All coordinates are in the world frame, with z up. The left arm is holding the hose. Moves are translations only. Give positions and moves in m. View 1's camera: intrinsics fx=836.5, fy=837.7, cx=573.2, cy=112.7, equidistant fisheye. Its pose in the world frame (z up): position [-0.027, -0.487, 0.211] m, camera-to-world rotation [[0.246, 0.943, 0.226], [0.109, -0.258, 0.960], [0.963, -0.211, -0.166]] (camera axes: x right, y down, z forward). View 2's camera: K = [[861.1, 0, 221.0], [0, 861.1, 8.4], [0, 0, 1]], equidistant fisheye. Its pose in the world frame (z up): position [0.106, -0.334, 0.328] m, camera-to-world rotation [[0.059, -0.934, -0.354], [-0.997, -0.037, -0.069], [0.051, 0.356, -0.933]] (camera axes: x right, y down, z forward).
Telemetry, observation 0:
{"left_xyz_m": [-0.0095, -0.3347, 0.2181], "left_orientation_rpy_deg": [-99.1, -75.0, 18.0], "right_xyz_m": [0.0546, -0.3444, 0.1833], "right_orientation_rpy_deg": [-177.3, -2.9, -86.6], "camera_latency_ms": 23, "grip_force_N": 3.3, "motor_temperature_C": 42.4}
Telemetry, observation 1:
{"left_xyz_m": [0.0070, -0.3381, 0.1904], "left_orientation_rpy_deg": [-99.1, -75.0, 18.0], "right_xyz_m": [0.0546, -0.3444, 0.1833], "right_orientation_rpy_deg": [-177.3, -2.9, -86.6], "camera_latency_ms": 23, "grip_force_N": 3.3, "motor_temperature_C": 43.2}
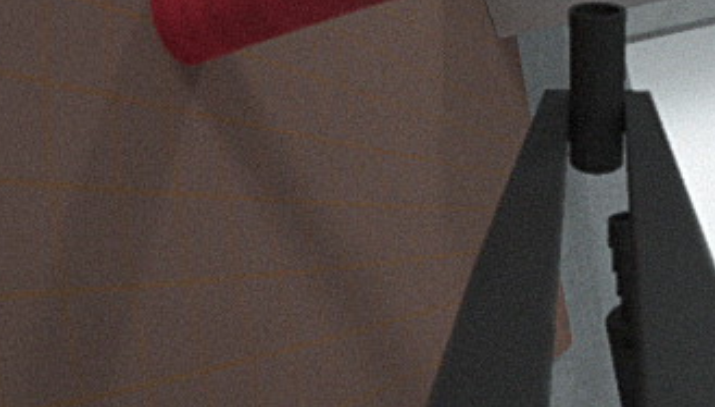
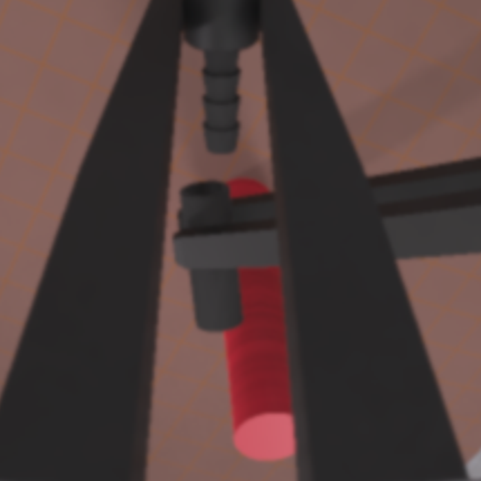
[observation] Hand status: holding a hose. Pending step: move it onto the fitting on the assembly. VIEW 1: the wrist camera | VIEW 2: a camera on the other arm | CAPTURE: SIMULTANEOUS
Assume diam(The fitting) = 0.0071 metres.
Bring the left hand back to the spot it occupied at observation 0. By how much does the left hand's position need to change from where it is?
[-0.0165, 0.0034, 0.0277]
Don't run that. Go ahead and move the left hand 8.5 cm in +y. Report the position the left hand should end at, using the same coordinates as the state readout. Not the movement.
[0.0070, -0.2531, 0.1904]
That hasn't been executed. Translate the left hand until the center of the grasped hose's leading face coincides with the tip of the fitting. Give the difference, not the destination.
[0.0104, -0.0025, 0.0025]
